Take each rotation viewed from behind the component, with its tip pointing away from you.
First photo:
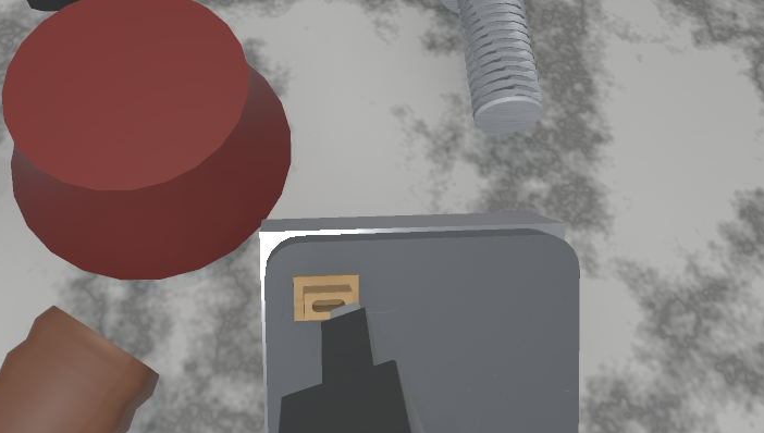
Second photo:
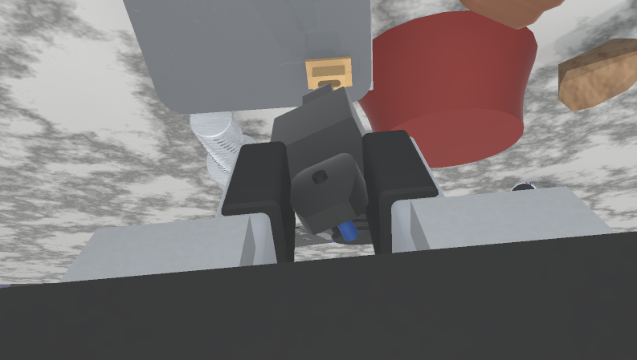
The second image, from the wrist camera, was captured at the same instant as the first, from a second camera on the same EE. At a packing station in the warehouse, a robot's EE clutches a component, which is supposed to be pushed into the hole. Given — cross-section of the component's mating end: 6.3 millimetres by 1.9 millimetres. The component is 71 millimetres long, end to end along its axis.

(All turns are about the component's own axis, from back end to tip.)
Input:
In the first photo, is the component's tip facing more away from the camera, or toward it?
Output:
Away

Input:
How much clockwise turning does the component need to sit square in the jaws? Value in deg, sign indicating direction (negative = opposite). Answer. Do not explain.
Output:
20
